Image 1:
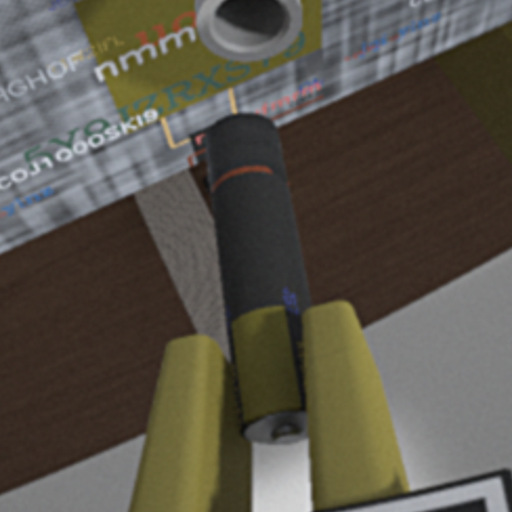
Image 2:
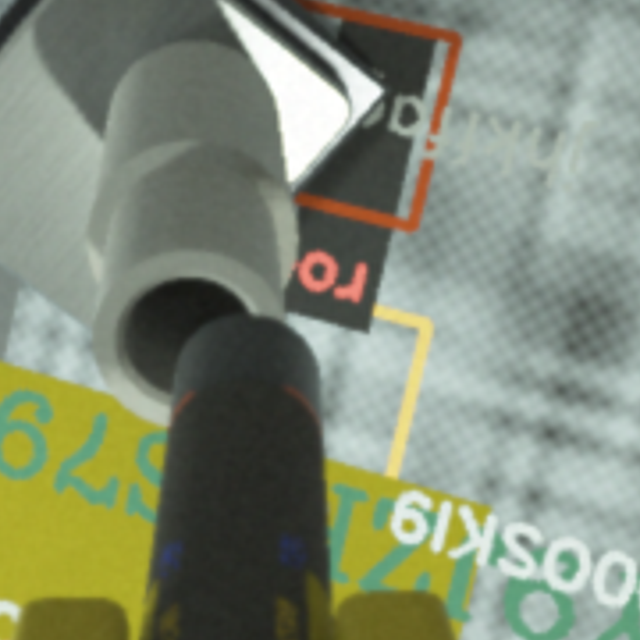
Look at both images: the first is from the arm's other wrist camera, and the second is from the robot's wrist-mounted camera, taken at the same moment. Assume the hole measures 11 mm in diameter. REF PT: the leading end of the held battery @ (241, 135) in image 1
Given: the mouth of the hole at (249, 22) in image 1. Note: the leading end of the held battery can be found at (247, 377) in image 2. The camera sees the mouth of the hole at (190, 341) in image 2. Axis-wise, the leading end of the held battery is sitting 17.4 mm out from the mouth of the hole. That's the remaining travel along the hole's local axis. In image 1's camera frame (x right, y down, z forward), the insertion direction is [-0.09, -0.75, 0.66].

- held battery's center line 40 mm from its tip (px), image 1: (281, 397)
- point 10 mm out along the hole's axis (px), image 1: (255, 67)
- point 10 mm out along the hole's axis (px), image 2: (189, 395)
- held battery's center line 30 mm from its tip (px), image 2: (238, 615)
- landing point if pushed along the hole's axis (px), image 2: (243, 285)
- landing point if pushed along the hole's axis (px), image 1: (233, 53)

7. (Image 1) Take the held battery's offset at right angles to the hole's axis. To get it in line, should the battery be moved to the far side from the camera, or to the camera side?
To the camera side, 5.9 mm.

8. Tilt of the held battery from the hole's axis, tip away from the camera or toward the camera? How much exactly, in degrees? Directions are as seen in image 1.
away, 1°

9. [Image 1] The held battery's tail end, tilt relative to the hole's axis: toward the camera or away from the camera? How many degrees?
toward, 1°

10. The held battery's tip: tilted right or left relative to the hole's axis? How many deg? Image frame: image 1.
left, 2°

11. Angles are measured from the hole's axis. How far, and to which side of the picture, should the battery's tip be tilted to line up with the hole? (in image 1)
2° to the right

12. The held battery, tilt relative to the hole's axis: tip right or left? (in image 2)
right
